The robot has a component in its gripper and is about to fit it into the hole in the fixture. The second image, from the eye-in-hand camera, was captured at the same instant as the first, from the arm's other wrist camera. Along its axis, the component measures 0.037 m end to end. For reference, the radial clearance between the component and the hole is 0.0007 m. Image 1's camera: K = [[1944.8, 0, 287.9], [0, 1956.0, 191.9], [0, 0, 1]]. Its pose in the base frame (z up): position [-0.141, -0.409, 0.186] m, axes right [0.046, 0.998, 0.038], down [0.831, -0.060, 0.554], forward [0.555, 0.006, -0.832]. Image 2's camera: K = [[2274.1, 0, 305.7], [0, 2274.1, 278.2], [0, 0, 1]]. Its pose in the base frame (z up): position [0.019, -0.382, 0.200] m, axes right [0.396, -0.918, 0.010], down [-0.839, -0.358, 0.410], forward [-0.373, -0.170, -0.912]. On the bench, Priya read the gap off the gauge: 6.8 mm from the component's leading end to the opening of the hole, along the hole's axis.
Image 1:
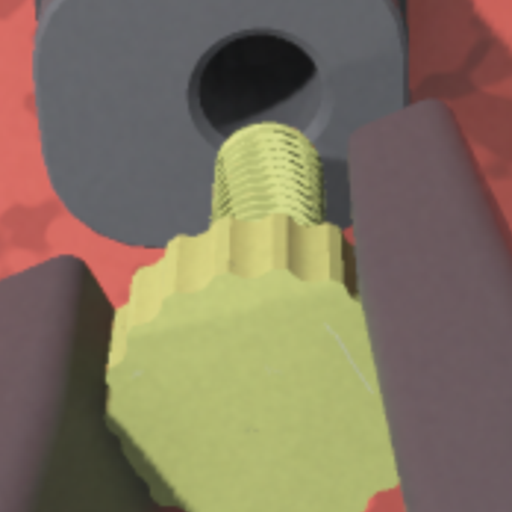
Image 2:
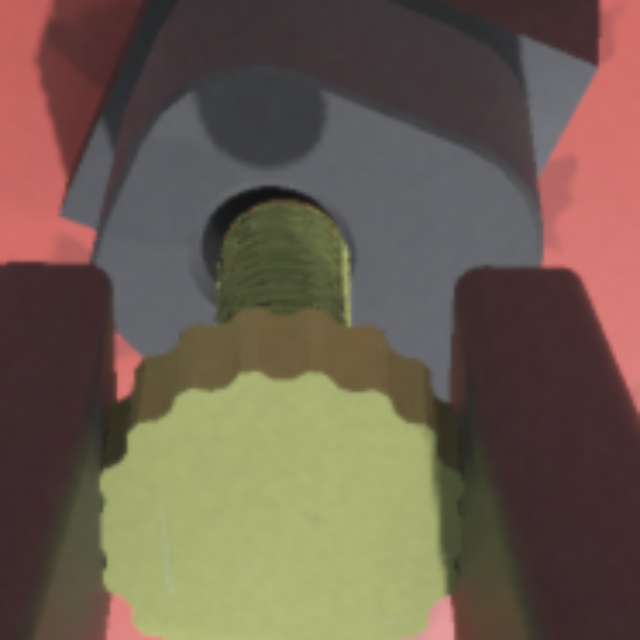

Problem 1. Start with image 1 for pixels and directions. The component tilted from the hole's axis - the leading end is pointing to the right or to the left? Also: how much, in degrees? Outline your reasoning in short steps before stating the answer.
Leading end at [268, 169]
30 mm back along its center line: [267, 357]
If it were straight, that would be at [278, 347]
The difference has a component of 11.6 px to the left
At about 13.08 px/mm, that's 11.6 / 13.08 = 0.9 mm
Its tail end leans asin(0.9 / 30) = 2° that way, so its leading end points to the right
So: Right, 2°
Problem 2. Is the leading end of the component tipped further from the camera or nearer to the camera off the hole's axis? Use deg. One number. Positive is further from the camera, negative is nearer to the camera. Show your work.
If it were straight, the component would be seen about 27° from end-on
It's seen about 28° from end-on
Its tail end leans 28 - 27 = 1° further from the camera, so its leading end points nearer to the camera
So: -1
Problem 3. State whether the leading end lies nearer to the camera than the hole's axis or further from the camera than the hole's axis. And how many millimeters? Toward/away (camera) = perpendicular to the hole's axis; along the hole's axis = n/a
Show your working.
Image 1: leading end at [268, 169], hole at [260, 96]
Image 2: leading end at [283, 254], hole at [271, 255]
Let g be the gap along the axis, d the offset away from image 1's camera, and s the offset to the right in image 1
s ≈ 0.4 mm
In image 1 it looks 6.5 mm out along the axis: 0.42 g + 0.91 d = 6.5
In image 2 it looks -0.1 mm out along the axis: 0.49 g - 0.83 d - 0.28 s = -0.1
Solving: g = 6.8 mm, d = 4.0 mm
So: Further, 4.0 mm
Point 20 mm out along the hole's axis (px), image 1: [265, 197]
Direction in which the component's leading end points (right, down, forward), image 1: [0.00, -0.49, 0.87]
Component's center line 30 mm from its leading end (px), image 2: [282, 473]
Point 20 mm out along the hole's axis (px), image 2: [258, 389]
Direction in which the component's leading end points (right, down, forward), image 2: [0.00, -0.49, 0.87]
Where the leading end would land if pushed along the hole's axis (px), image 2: [287, 212]
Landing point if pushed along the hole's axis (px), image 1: [267, 136]
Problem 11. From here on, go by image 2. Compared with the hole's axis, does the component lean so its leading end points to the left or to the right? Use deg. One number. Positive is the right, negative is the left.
-2
